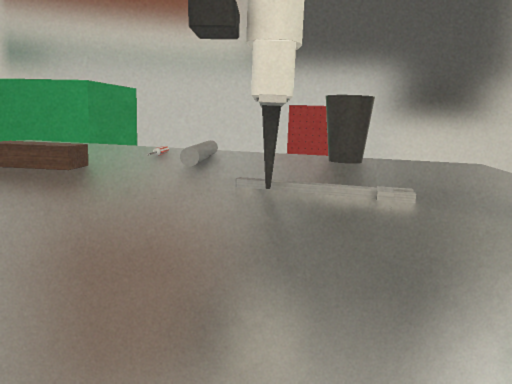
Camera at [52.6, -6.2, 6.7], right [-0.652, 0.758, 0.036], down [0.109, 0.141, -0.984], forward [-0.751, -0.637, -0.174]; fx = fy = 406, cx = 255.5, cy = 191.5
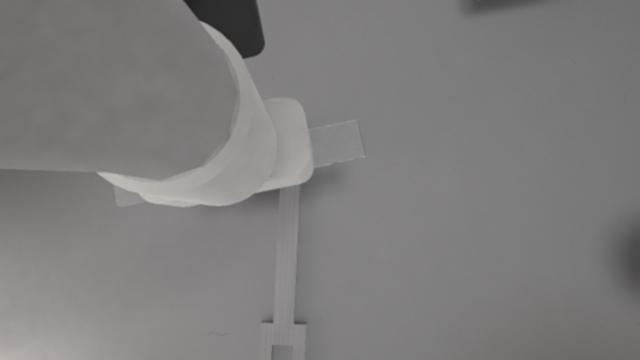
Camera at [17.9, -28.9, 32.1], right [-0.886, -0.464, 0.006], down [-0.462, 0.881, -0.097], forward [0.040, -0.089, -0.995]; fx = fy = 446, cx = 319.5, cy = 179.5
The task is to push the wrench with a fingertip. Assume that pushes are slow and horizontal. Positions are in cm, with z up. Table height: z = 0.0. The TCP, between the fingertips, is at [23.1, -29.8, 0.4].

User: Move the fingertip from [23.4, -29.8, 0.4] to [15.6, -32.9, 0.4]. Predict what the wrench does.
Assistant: It slides, and turns clockwise by about 40° (seen from above).
